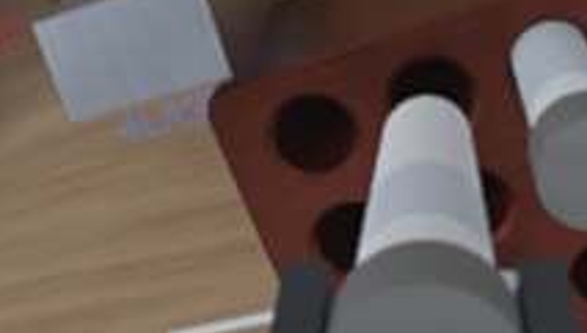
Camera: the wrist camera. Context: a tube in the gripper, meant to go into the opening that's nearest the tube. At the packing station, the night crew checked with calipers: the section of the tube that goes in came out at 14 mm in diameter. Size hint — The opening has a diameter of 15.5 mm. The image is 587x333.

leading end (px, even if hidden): [427, 138]
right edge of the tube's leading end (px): [466, 137]
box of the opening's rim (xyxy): [389, 60, 475, 141]
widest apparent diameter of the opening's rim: 86 px
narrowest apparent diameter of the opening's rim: 80 px
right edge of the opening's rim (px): [475, 100]
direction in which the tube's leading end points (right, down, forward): [-0.03, -0.33, 0.94]
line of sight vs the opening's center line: 20°
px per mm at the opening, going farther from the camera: 5.2
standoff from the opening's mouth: 20 mm
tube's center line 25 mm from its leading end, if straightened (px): [428, 204]
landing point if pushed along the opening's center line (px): [426, 96]
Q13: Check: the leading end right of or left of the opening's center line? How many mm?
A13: 1 mm left
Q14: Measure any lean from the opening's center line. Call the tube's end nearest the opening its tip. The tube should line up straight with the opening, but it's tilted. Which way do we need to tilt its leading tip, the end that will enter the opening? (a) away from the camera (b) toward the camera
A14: b
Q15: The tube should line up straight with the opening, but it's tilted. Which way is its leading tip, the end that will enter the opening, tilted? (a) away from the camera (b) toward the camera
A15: a
